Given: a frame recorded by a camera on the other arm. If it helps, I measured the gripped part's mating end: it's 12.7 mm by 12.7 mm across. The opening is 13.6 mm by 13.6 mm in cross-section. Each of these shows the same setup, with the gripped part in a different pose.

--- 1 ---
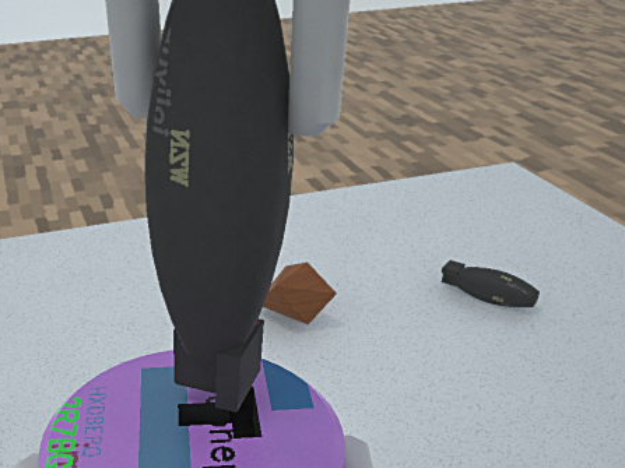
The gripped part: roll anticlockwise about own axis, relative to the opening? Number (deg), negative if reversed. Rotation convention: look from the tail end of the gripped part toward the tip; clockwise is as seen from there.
-23
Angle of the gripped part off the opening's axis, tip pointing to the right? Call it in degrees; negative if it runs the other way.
-3
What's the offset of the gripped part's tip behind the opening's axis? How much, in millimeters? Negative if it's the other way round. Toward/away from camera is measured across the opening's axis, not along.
+4.3
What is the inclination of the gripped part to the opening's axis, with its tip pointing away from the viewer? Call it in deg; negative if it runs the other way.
-3

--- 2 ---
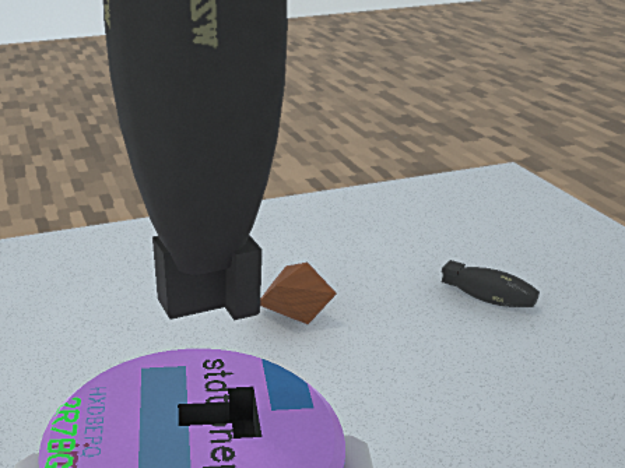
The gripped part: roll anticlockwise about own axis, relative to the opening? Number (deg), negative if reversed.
+18
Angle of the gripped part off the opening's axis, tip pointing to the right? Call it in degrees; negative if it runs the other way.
0
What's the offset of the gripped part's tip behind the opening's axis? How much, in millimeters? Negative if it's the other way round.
-0.3
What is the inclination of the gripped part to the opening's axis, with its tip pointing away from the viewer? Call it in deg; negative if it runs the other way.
+2

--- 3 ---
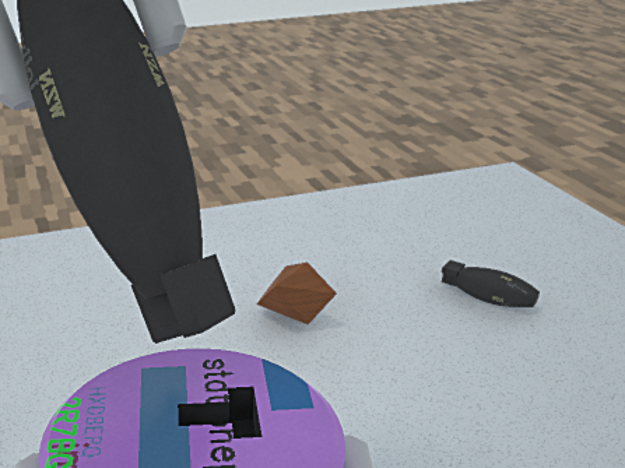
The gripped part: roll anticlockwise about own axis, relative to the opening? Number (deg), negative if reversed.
-27
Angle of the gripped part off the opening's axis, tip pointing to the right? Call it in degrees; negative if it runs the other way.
+18
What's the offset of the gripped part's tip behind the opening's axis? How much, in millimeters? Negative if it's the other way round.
+10.4
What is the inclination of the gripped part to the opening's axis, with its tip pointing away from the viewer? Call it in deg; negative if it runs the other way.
-27
